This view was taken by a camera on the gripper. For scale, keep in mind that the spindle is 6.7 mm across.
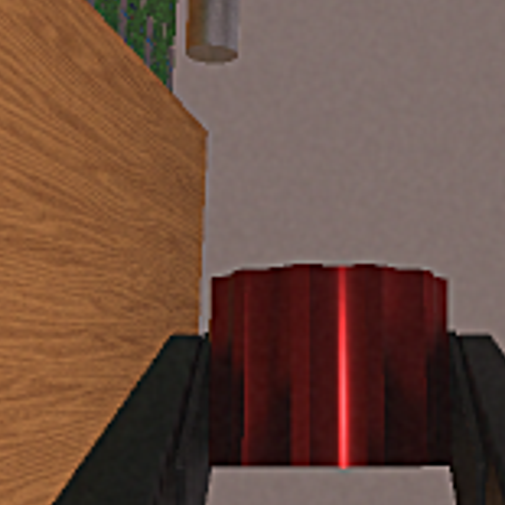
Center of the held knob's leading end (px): (328, 281)
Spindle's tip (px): (211, 54)
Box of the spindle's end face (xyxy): [184, 44, 238, 63]
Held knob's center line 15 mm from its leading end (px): (329, 399)
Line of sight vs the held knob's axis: 82.0 degrees
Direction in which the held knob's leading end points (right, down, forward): [-0.01, -0.97, 0.24]
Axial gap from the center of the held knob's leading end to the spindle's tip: 26.5 mm
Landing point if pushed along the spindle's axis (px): (332, 88)
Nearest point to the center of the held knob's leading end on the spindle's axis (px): (201, 260)
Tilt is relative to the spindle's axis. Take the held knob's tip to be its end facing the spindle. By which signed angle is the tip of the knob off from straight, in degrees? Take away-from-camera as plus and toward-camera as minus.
-2.4°
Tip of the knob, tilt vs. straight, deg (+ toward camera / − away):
2.4°
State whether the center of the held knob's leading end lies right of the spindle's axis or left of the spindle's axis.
Right
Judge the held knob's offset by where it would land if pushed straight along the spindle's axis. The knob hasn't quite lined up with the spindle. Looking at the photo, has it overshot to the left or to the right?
It has overshot to the right.
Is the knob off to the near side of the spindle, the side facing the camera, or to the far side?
far
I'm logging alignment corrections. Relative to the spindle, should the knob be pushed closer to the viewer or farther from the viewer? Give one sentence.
It should be pushed closer to the viewer.
